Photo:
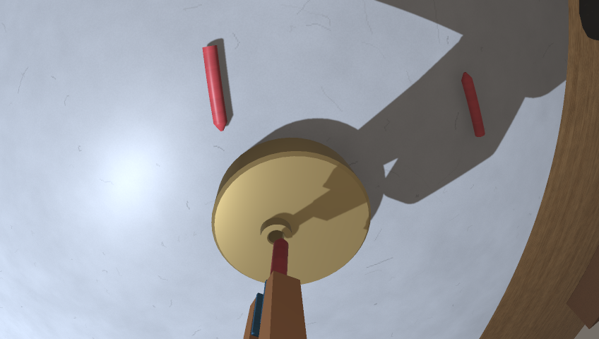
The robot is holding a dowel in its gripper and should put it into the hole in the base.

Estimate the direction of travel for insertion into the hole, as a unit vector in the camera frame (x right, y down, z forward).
[-0.12, -0.39, 0.91]
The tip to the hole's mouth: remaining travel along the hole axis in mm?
2.2 mm
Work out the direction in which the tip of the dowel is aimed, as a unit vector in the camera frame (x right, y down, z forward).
[0.00, -0.43, 0.90]
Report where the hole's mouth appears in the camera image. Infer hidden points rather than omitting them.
(276, 237)
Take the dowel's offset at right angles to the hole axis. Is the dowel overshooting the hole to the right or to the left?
right
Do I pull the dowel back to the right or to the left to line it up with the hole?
left
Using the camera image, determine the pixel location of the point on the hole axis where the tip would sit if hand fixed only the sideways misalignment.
(276, 240)
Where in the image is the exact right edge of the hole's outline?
(284, 236)
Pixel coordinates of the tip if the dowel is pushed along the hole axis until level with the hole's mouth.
(281, 236)
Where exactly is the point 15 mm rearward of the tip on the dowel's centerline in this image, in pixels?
(279, 259)
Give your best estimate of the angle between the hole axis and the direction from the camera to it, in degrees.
36
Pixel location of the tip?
(281, 239)
